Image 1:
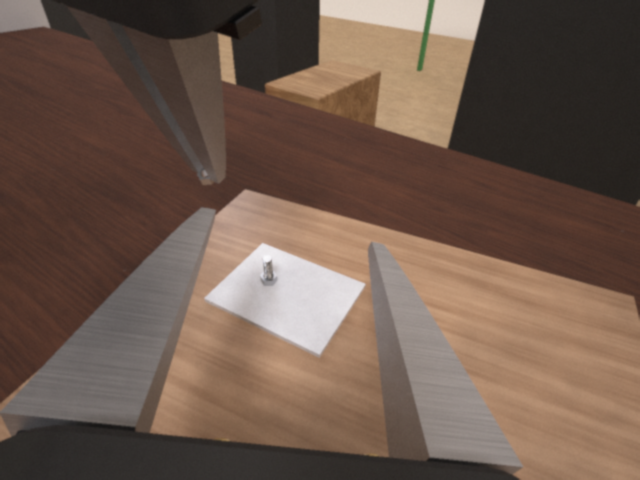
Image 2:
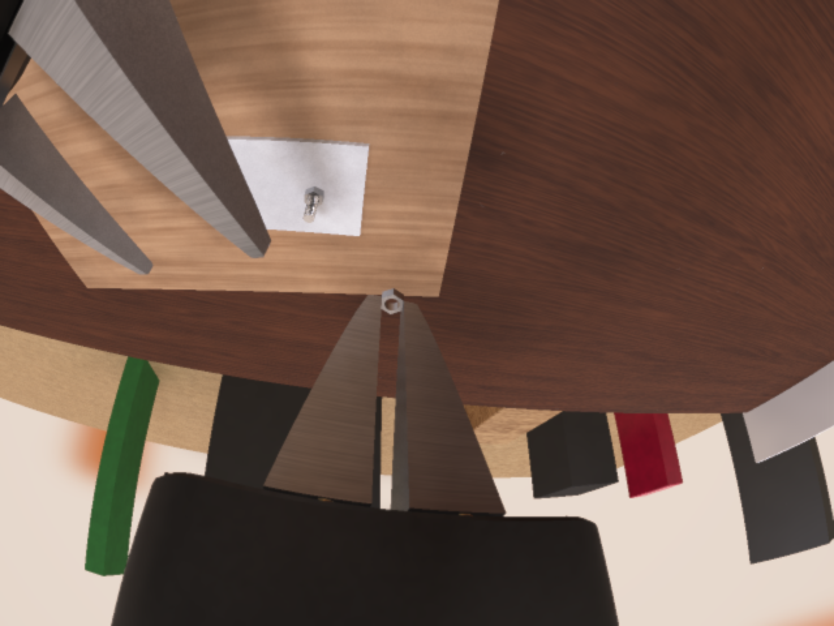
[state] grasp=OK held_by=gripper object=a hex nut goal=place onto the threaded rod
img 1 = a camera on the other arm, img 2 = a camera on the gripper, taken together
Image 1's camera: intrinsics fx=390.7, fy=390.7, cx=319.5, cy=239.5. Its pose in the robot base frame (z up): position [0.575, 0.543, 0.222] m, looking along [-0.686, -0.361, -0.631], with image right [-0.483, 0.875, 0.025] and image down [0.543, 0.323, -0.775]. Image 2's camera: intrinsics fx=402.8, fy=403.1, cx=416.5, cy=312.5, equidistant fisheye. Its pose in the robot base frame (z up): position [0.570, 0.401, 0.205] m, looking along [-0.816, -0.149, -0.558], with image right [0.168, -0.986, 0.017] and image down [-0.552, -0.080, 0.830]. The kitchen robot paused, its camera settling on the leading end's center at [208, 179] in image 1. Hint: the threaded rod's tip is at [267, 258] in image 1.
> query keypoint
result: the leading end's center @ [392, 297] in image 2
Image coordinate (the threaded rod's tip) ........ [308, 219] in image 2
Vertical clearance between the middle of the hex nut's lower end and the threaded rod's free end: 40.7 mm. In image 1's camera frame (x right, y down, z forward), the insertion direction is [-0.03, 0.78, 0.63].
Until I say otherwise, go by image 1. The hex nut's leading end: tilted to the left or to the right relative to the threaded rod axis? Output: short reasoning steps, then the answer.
Leading end at [208, 179]
10 mm back along its center line: [203, 167]
If it were straight, that would be at [205, 164]
The difference has a component of 2.7 px to the left
At about 1.75 px/mm, that's 2.7 / 1.75 = 1.5 mm
Its tail end leans asin(1.5 / 10) = 9° that way, so its leading end points to the right
=> Right

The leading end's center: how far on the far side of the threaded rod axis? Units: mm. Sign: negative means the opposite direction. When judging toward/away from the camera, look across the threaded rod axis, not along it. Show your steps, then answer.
Image 1: leading end at [208, 179], threaded rod at [267, 258]
Image 2: leading end at [392, 297], threaded rod at [308, 219]
Let g be the gap along the axis, d the offset away from image 1's camera, and s the offset to the right in image 1
s ≈ -29.0 mm
In image 1 it looks 51.0 mm out along the axis: 0.75 g + 0.66 d + 0.05 s = 51.0
In image 2 it looks 44.1 mm across the axis (right is positive): 0.81 d - 0.59 s = 44.1
Solving: g = 40.6 mm, d = 33.3 mm
=> 33.3

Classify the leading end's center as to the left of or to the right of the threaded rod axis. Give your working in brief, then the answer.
Leading end at [208, 179], threaded rod at [267, 258]
Gap along the axis ≈ 40.7 mm
Pushed straight on, it lands at [217, 231]
Its miss has a component of 45.4 px to the left
Scale that way ≈ 1.57 px/mm
Offset = 45.4 / 1.57 = 28.9 mm
=> Left
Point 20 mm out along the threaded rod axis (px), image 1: [265, 233]
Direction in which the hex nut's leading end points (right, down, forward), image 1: [0.07, 0.57, 0.82]
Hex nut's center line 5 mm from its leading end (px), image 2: [391, 304]
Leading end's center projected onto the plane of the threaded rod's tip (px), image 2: [394, 233]

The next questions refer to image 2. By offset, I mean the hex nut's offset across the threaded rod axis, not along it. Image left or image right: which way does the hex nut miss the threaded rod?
Image right
